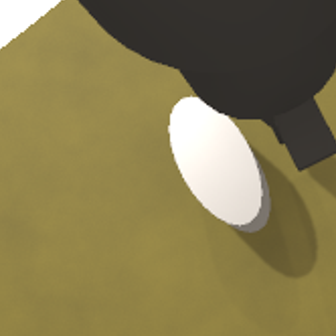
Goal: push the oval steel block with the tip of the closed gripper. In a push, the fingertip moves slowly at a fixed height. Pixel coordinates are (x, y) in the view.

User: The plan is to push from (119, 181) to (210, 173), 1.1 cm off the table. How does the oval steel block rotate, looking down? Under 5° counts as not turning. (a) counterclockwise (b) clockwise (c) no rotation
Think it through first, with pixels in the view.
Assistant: In the view, it goes mostly right.
The center of mass is at (222, 168). Projected to the push's height, it's at (225, 171).
The push's line passes through the center of mass.
Pushing right, through the center of mass, slides it with almost no turn.
Answer: c
